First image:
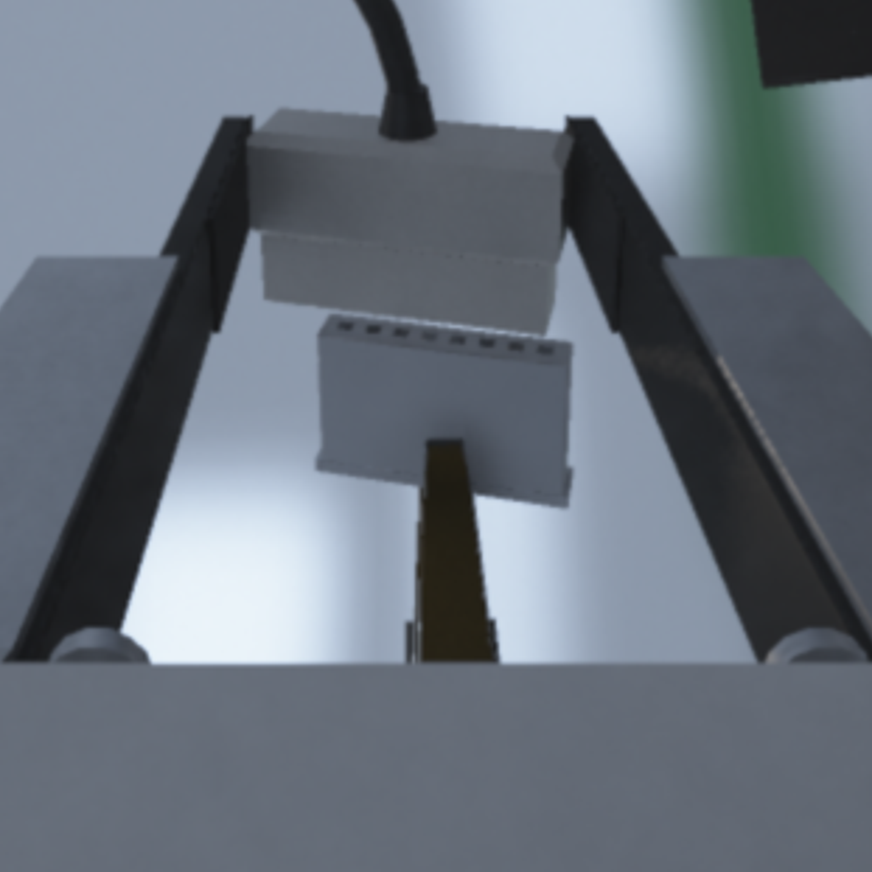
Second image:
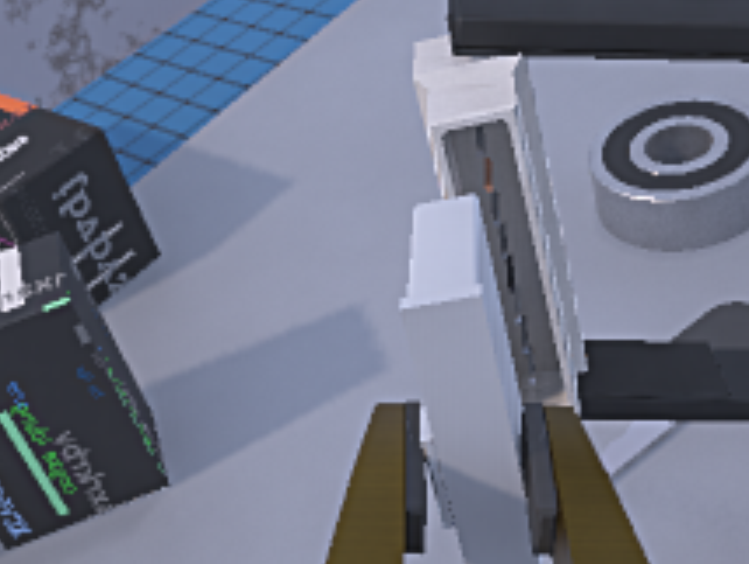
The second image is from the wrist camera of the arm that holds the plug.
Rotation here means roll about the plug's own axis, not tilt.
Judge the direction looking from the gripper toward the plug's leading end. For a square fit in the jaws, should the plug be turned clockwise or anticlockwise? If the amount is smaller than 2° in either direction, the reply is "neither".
Clockwise
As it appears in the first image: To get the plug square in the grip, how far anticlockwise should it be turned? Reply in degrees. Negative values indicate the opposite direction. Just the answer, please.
14
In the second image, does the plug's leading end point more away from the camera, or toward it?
Away
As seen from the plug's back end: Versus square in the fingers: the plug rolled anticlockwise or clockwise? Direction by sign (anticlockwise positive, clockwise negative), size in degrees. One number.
14
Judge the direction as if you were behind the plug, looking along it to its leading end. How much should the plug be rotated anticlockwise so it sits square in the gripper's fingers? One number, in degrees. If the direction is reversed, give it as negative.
-14
